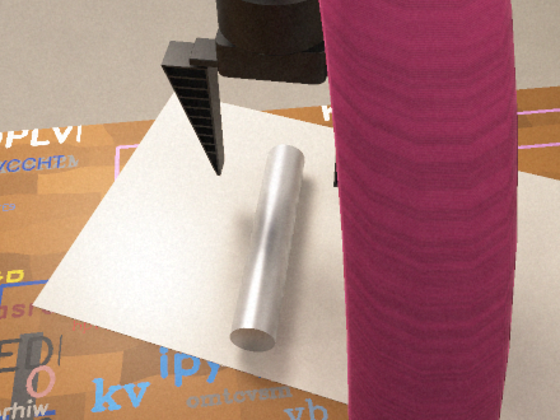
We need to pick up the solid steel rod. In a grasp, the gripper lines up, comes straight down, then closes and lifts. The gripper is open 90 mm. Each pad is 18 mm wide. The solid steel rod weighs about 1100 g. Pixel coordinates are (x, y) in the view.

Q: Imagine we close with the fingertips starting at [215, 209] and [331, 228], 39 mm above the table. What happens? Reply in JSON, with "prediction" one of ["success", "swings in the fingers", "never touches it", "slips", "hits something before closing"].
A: {"prediction": "never touches it"}
